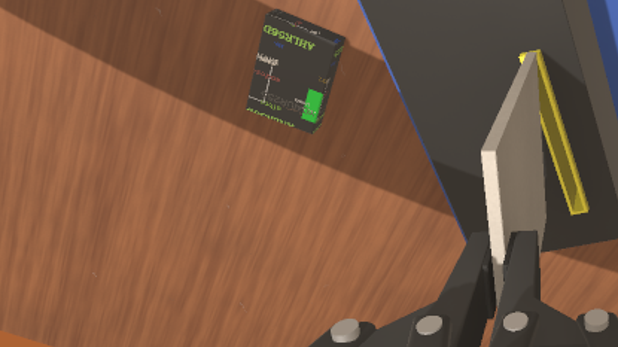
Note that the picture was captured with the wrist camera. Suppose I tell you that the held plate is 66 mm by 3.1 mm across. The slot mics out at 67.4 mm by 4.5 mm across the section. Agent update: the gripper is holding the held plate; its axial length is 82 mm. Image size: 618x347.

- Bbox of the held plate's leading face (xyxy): [527, 51, 546, 217]

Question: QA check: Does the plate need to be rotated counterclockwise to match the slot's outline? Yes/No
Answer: Yes

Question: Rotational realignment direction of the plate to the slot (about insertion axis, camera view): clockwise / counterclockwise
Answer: counterclockwise
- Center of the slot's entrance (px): (556,140)

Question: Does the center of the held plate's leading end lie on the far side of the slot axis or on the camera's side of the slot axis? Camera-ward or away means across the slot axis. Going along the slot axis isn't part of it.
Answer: Camera's side

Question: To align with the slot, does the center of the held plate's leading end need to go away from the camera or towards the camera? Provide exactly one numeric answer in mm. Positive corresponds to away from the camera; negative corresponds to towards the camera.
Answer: 1.8
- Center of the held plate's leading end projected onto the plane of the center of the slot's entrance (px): (539,132)
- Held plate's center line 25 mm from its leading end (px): (529,170)

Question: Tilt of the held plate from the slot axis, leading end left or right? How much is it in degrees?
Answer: 0.8° left
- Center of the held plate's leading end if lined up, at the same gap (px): (554,147)

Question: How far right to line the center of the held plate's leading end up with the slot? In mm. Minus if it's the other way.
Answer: 6.8

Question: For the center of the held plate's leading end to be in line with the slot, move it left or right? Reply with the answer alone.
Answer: Right
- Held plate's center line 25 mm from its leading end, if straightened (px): (526,176)

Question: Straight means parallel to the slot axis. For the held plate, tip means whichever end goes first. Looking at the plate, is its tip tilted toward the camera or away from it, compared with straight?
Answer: away

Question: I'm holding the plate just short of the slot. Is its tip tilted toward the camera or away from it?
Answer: Away from the camera.
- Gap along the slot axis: 5.5 mm
